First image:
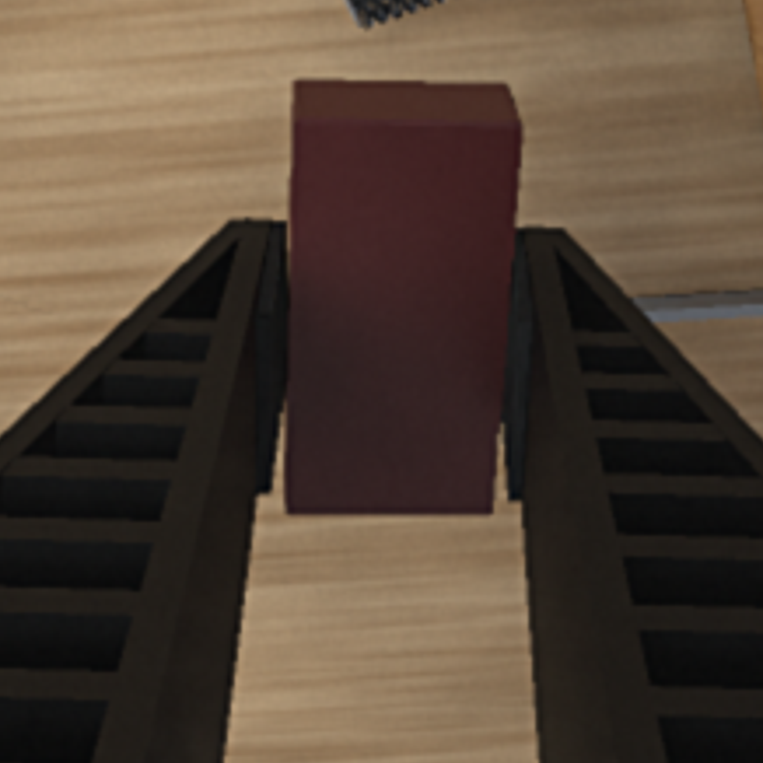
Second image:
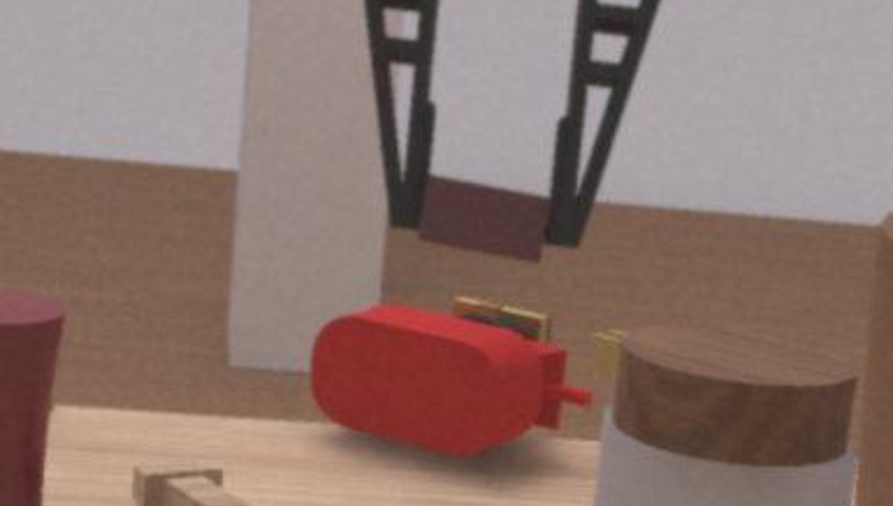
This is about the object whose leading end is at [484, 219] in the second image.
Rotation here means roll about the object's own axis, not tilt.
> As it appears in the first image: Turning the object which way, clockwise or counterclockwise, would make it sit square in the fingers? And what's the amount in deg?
clockwise, 4.6 degrees

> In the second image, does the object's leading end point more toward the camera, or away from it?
toward

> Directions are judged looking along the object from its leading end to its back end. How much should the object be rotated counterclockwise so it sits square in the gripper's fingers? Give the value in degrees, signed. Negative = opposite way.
4.6

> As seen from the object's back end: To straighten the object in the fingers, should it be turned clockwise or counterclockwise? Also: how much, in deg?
clockwise, 4.6 degrees

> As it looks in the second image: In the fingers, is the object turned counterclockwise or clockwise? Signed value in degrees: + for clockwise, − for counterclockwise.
4.6
